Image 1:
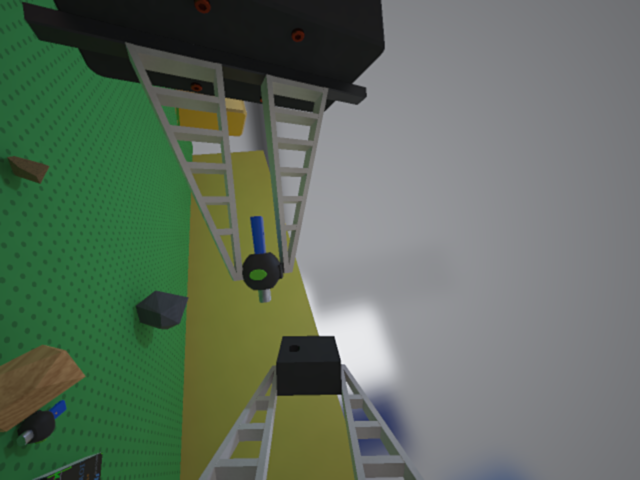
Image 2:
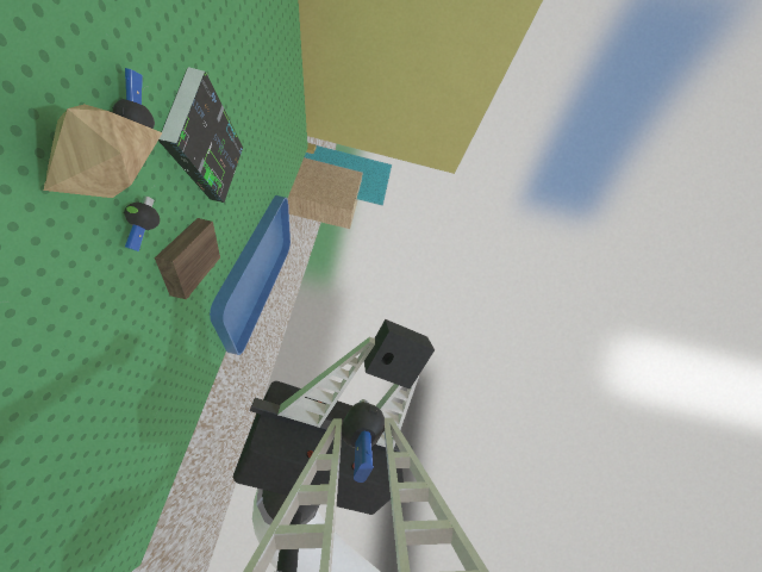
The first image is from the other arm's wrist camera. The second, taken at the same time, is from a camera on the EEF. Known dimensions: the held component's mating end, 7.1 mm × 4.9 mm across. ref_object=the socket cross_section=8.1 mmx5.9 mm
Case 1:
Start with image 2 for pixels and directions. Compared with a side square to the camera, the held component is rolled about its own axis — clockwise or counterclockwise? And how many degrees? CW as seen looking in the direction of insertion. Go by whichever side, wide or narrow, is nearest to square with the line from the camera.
Clockwise, 25.7°
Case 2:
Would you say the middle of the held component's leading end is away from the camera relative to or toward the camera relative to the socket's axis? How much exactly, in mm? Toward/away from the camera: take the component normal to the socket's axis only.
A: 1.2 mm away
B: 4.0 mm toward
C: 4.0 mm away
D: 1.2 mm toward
C
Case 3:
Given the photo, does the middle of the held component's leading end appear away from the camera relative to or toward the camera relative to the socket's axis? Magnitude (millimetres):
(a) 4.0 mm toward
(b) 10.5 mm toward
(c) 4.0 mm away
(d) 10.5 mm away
c
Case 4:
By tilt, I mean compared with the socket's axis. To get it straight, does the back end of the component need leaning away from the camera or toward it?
Away from the camera
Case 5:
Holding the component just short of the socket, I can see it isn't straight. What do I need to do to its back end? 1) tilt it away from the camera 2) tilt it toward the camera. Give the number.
1
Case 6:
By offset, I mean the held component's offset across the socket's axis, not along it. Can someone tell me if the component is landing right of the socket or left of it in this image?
It's landing left of it.
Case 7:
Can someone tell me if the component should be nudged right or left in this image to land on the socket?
It should be nudged right.
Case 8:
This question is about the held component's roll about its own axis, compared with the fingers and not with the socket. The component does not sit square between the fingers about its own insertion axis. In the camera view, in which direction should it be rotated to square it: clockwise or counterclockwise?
Counterclockwise
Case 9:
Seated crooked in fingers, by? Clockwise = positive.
+25.7°
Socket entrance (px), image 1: [294, 348]
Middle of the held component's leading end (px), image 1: [265, 300]
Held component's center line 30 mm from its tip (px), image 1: [258, 234]
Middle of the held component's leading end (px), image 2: [362, 405]
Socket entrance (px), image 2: [387, 358]
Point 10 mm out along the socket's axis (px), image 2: [390, 369]
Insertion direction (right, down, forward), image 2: [-0.09, -0.37, 0.92]
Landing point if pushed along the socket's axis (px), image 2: [359, 370]
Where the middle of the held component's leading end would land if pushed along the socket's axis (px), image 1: [266, 362]
